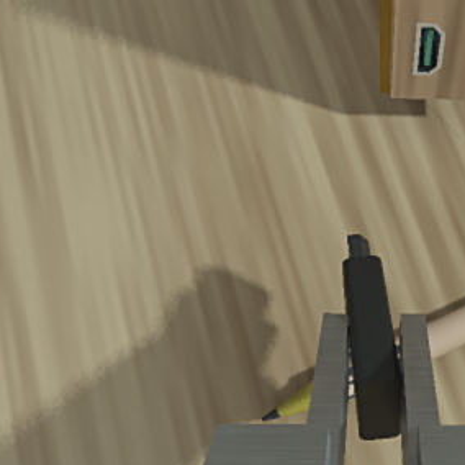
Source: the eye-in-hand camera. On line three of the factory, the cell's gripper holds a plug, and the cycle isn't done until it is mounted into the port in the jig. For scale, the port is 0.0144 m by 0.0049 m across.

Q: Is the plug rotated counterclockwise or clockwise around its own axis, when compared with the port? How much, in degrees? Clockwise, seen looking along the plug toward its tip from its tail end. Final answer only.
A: 0 degrees
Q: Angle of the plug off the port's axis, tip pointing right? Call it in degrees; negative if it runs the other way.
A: -7
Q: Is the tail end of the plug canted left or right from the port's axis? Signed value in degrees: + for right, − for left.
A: 7
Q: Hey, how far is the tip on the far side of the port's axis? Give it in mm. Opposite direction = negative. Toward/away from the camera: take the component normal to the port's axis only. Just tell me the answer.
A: 1.0
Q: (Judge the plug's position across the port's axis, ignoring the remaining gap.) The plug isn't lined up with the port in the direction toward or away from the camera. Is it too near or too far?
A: Too far
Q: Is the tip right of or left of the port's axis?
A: Left
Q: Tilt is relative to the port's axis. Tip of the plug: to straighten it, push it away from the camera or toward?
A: Toward
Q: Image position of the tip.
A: (358, 258)
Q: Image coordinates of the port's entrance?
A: (429, 50)
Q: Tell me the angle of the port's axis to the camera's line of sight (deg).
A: 46 degrees
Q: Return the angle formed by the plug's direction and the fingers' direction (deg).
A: 21 degrees
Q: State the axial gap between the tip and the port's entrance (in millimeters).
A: 56.6 mm
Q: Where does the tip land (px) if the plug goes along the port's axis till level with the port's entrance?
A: (361, 54)
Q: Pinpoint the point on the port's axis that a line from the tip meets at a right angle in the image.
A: (434, 255)
